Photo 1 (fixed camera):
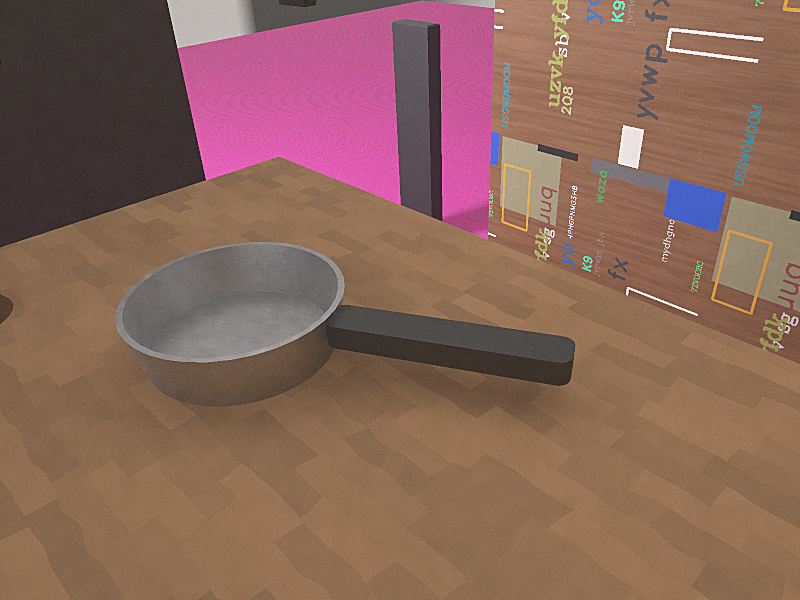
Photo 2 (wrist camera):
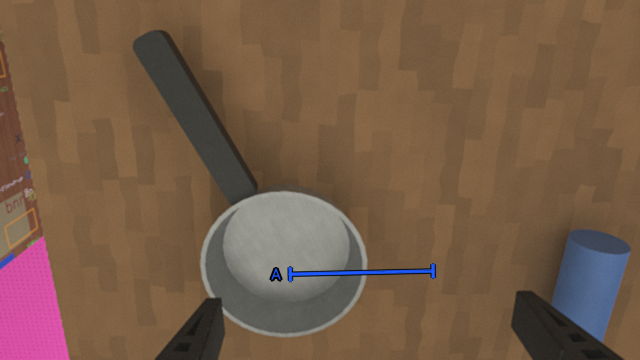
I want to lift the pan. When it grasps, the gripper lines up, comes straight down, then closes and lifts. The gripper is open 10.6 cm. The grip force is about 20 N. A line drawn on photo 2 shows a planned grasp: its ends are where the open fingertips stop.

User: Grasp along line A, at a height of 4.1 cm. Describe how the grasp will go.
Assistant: The fingers miss it, and close on air.
